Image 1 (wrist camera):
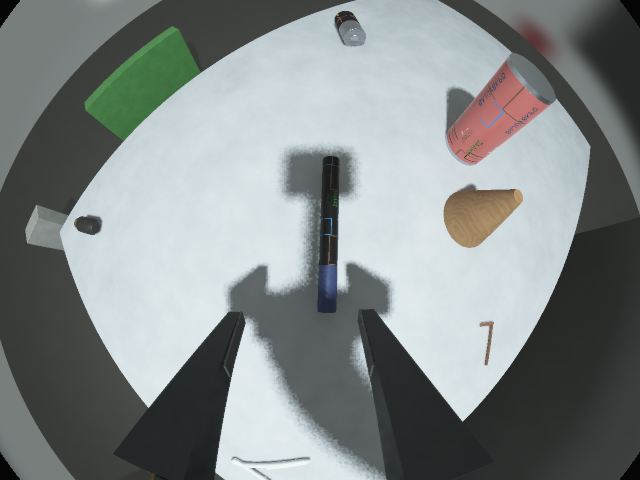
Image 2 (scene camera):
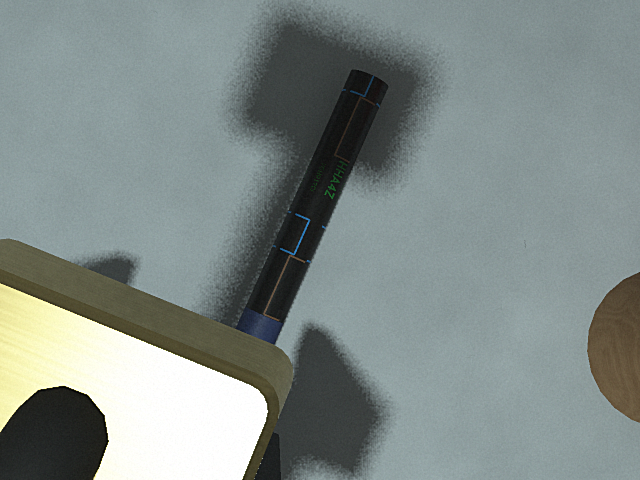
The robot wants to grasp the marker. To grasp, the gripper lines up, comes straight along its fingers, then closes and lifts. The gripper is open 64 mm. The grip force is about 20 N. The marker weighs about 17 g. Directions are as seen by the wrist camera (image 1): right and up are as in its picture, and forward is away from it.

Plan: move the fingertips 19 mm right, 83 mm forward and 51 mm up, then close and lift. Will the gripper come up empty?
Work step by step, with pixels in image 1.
Open fingertips: [292, 231] and [364, 228]
Their height above the table: 9 mm
Way in: clear.
The fingers overlap it by 12 mm from their tips.
Width at the pads: 15 mm
Once gripped, the pads press on it about 5° from head-on.
Weight: about 17 g
Center of mass: [329, 231]
The pads can hold that.
Answer: No
